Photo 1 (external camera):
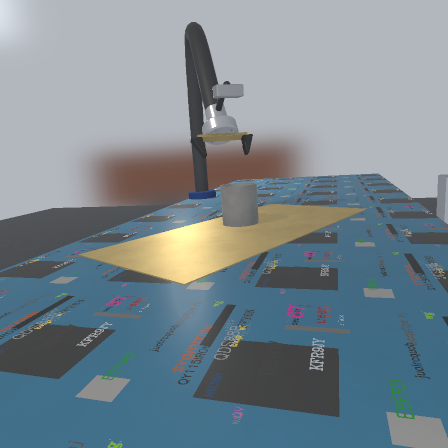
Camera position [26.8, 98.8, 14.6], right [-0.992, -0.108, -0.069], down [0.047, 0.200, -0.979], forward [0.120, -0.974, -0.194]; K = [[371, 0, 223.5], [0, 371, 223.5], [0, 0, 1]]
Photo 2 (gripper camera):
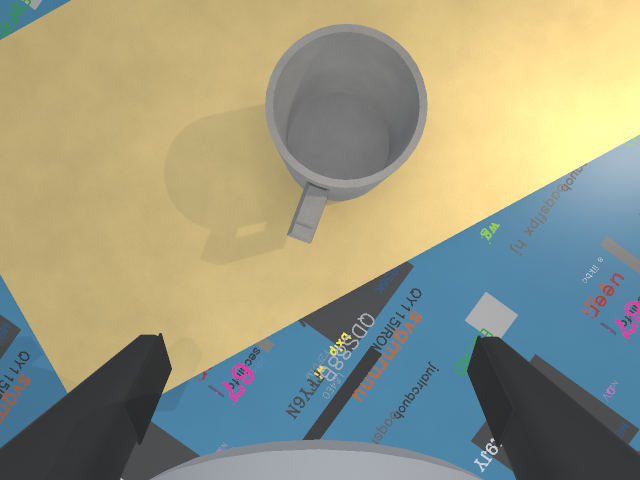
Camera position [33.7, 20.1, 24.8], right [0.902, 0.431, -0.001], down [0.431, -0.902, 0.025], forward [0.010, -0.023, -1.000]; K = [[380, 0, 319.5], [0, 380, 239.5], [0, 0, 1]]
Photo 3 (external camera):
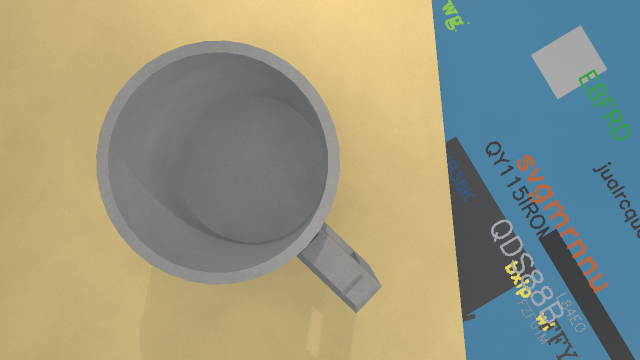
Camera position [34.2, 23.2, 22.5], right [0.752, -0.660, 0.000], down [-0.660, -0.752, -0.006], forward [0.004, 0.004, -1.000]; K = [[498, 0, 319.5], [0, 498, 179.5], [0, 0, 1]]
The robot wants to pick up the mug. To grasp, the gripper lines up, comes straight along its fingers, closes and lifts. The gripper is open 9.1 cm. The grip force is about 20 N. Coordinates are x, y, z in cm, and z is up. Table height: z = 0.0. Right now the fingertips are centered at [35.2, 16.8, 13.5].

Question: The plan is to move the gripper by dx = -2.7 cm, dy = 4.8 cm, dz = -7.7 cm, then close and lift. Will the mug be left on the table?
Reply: No

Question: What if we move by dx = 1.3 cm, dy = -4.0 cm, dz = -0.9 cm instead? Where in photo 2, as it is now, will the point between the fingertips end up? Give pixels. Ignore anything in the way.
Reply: [303, 470]

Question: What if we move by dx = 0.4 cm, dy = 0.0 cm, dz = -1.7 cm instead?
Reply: [329, 341]

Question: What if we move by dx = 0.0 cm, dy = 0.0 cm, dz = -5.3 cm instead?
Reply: [319, 313]

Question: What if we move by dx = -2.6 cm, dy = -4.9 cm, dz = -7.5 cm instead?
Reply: [230, 369]

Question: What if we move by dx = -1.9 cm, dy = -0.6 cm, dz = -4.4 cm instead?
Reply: [272, 311]

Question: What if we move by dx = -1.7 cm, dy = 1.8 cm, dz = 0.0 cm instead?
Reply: [292, 274]

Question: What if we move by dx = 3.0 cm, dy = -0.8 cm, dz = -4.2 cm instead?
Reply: [376, 369]

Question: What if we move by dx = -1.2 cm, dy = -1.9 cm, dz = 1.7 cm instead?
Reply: [243, 421]
